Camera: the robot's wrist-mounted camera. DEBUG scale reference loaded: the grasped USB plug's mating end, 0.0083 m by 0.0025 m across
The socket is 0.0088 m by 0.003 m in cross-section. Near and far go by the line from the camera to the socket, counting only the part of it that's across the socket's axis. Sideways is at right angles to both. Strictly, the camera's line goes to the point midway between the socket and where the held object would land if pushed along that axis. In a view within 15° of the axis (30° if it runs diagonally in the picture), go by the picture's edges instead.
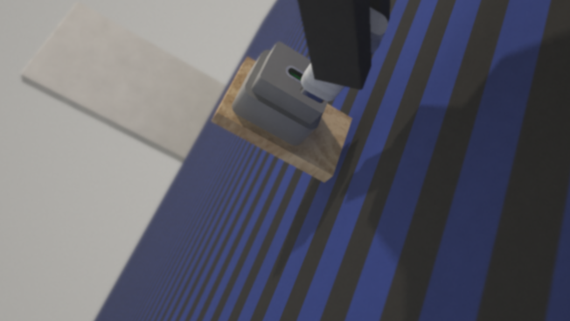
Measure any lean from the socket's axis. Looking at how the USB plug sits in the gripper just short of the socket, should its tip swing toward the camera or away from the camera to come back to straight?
Its tip should swing 8° toward the camera.
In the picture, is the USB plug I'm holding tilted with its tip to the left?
No
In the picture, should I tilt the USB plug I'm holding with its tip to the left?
Yes
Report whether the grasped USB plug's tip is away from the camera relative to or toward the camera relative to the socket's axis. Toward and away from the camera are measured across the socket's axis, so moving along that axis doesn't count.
toward
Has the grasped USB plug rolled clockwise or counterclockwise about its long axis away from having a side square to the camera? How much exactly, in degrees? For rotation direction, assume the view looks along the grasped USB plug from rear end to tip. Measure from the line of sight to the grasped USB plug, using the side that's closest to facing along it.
counterclockwise, 11°
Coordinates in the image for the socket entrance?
(300, 76)
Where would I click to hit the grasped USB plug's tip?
(311, 95)
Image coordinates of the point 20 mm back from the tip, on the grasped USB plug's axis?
(335, 64)
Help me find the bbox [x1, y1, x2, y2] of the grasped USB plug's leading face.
[299, 87, 324, 103]
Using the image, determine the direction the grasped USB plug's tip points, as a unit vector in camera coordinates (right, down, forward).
[-0.41, 0.37, 0.83]
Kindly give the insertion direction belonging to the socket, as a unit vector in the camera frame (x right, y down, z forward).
[-0.52, 0.43, 0.74]
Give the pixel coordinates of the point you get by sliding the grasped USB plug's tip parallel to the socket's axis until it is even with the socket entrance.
(306, 101)
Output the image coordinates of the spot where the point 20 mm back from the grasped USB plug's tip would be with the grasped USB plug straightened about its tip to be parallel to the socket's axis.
(343, 60)
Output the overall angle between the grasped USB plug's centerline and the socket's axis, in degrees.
9°
